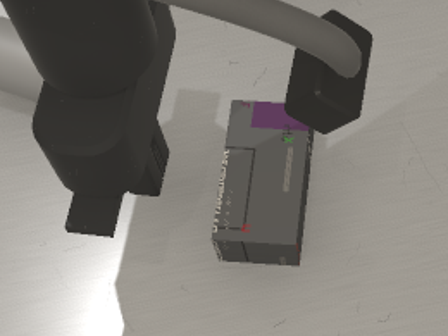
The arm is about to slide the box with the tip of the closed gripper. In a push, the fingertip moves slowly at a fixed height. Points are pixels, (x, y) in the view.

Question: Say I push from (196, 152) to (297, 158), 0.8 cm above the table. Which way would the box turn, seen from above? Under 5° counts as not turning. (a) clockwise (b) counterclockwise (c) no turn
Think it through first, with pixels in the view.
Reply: In the view, it goes mostly right.
The center of mass is at (265, 182). Projected to the push's height, it's at (266, 186).
The push's line passes above the center of mass.
Pushing right, above the center of mass, turns it clockwise.
Answer: a
